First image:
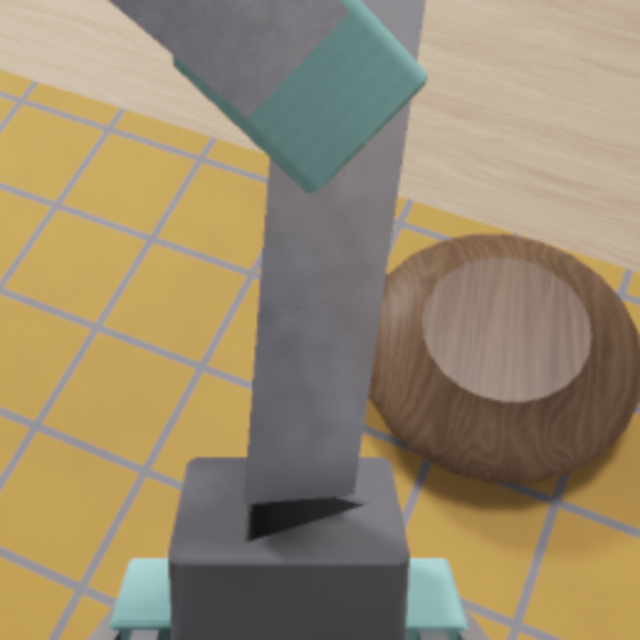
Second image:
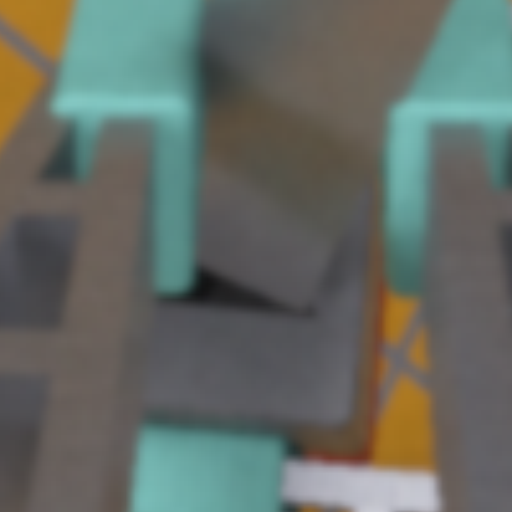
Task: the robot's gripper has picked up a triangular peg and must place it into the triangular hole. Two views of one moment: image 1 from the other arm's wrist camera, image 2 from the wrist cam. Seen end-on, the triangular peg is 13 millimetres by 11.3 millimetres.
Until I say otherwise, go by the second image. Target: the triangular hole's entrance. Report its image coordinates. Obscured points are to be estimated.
(230, 250)
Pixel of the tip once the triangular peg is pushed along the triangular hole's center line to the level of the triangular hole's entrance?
(255, 248)
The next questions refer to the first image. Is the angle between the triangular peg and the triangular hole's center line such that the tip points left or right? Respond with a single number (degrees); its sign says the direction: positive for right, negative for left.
-5
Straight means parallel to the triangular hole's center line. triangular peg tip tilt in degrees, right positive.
-5
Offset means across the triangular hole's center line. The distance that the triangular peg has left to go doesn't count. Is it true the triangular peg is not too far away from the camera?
Yes
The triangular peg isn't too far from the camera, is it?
No, it isn't.
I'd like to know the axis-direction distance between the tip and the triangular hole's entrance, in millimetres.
4.2
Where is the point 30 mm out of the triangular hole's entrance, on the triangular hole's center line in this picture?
(288, 265)
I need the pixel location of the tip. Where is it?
(291, 481)
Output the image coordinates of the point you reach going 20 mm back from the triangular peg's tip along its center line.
(307, 333)
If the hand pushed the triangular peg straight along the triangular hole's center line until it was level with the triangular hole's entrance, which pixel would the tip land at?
(291, 512)
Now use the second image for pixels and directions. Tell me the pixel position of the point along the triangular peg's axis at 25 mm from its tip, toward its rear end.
(276, 162)
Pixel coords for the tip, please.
(251, 240)
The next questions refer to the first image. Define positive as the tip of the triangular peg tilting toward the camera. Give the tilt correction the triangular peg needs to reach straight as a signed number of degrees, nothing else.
8
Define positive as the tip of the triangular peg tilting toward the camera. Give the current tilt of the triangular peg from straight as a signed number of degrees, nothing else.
-8
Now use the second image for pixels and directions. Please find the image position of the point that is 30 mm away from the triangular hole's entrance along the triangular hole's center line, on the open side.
(193, 185)
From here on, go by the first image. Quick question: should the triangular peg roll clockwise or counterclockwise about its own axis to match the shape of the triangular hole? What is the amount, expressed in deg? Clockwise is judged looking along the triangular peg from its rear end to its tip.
17° counterclockwise
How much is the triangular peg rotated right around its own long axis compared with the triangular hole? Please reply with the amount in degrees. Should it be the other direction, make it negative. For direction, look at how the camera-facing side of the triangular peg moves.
-17
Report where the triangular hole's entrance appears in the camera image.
(288, 503)
